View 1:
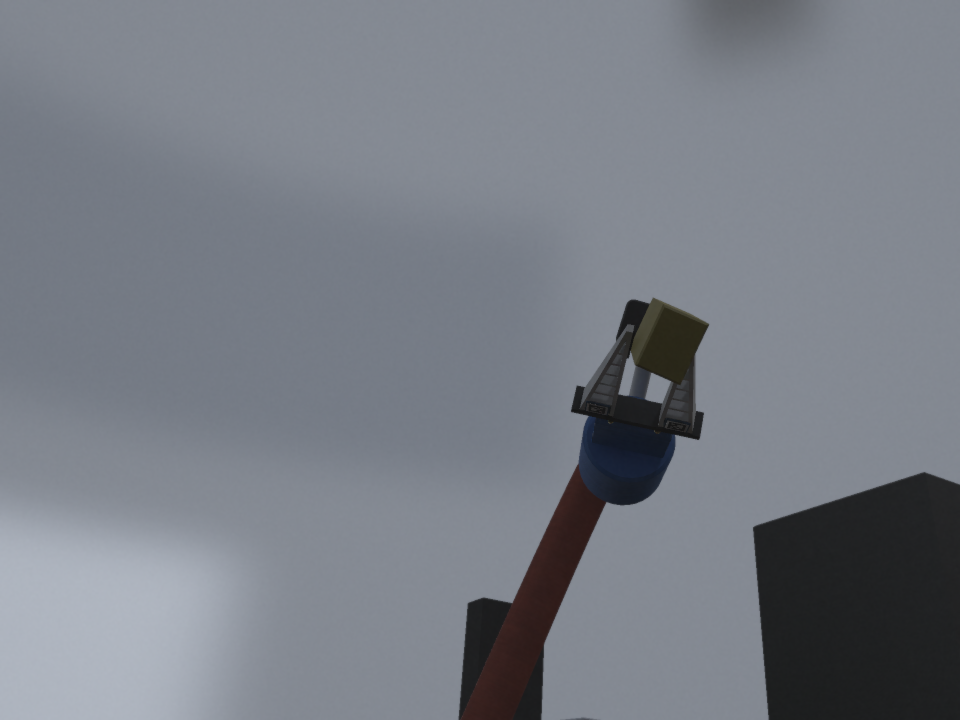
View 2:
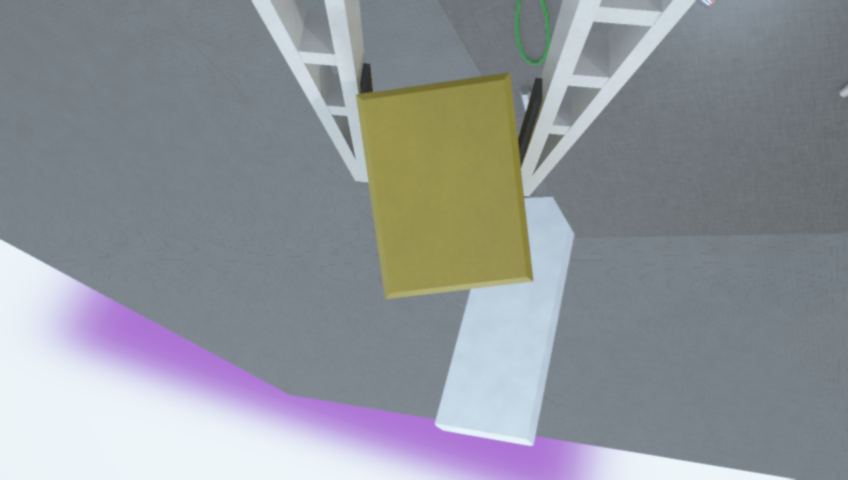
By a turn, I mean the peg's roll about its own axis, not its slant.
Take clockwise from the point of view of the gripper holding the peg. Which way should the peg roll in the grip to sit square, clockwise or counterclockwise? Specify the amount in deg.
clockwise, 13°
